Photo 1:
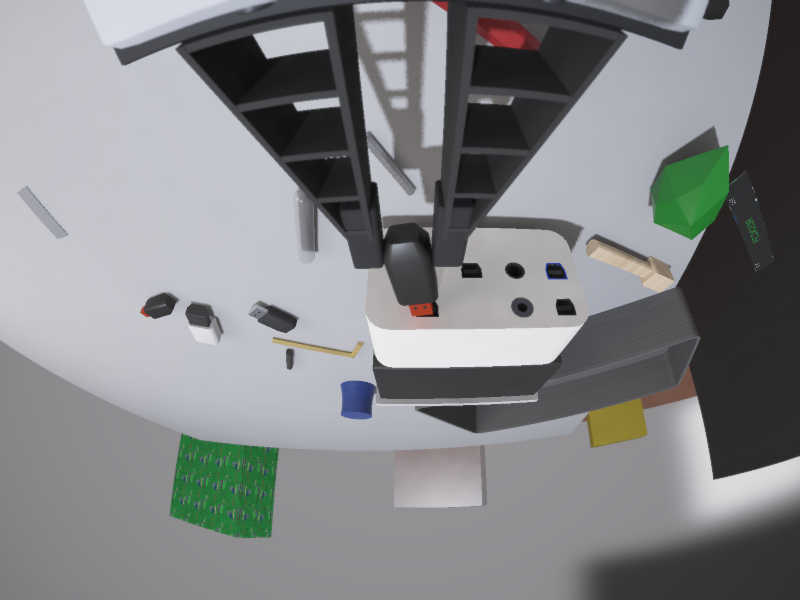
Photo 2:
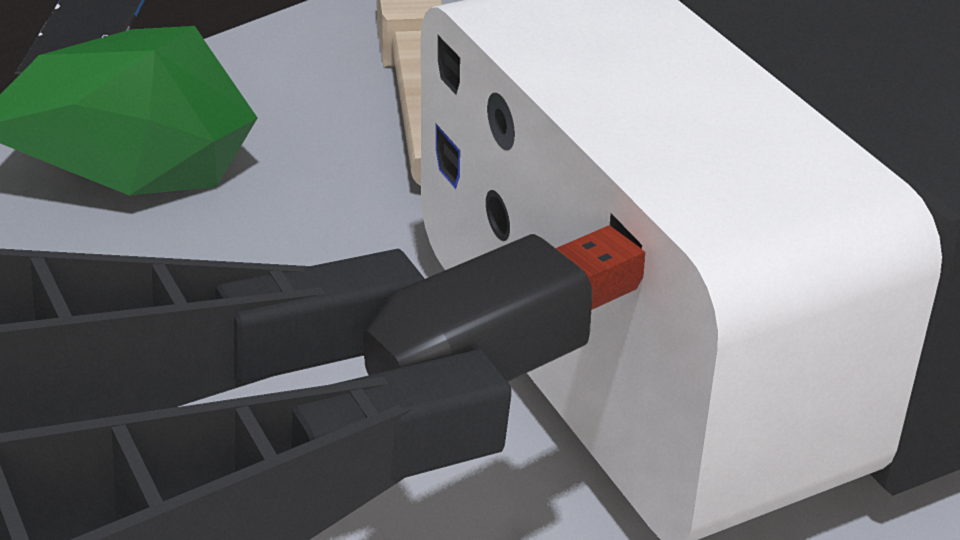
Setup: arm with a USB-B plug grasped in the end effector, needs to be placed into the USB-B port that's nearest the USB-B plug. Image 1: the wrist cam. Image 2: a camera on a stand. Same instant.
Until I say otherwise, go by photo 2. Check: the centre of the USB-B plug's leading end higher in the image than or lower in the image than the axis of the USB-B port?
Lower

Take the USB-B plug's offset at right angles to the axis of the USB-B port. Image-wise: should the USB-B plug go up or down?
Up

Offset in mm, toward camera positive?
1.6 mm

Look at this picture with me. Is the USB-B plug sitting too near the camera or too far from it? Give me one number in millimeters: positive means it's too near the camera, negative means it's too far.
+1.6 mm

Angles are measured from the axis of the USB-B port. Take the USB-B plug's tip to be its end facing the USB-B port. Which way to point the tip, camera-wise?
Toward the camera.

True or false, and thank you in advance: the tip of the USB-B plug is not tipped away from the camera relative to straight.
False

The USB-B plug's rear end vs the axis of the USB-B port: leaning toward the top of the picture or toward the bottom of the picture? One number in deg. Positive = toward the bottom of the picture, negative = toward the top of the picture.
+6

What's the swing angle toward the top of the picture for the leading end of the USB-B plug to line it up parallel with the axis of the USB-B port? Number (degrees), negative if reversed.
-6

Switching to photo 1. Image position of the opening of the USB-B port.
(427,308)

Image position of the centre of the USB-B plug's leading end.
(422,307)

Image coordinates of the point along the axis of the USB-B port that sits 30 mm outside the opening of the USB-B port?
(430,258)

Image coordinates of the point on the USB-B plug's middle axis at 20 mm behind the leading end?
(414,276)

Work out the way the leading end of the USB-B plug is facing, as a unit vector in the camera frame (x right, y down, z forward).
[0.19, 0.54, 0.82]

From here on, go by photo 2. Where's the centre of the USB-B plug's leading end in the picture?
(626,258)

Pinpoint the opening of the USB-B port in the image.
(624,251)

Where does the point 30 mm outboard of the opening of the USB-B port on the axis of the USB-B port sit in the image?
(435,307)

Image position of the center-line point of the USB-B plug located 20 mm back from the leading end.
(514,309)

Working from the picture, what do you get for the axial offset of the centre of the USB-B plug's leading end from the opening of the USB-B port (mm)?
0.7

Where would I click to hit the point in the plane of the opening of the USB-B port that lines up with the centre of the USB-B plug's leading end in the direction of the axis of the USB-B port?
(631,257)

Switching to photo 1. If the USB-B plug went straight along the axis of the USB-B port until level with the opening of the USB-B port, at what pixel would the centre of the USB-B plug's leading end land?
(422,308)
